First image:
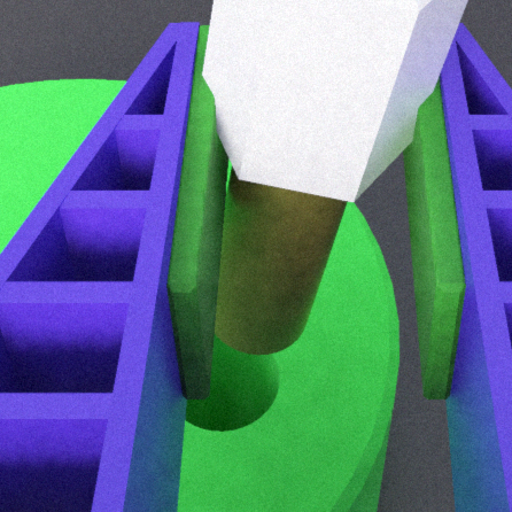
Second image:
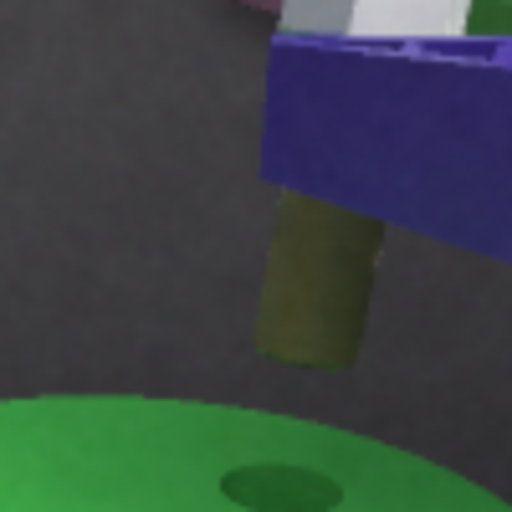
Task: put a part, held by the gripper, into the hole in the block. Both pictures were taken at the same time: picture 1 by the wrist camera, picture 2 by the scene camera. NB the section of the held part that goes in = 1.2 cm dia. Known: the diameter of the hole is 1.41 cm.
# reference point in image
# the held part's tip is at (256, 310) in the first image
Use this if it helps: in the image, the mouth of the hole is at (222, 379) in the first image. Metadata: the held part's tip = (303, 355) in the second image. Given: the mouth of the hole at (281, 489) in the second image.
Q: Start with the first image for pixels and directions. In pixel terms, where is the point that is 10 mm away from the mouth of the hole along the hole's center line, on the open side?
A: (221, 332)

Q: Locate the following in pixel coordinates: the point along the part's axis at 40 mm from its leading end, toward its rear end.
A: (318, 75)

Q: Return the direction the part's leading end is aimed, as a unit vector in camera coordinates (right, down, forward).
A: [-0.18, 0.68, 0.71]

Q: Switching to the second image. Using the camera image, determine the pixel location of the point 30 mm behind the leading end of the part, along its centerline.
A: (358, 92)

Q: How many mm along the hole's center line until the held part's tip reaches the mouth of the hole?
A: 14.9 mm

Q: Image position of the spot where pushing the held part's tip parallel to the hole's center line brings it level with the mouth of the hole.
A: (290, 475)

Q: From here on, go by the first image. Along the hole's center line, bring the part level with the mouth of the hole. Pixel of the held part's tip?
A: (256, 381)

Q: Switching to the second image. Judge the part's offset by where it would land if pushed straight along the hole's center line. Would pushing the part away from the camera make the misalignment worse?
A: Yes

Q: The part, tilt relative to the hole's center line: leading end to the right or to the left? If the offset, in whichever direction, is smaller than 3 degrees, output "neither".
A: left

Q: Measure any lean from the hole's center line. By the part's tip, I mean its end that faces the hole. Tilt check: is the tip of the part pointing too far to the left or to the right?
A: left

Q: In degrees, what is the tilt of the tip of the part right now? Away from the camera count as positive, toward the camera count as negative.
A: -7°

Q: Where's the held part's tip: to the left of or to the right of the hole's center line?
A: right

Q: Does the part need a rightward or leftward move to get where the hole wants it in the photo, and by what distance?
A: Leftward, 0.8 mm

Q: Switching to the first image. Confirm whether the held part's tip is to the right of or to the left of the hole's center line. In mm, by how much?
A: right, 4.1 mm

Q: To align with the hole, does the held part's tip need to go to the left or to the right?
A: left
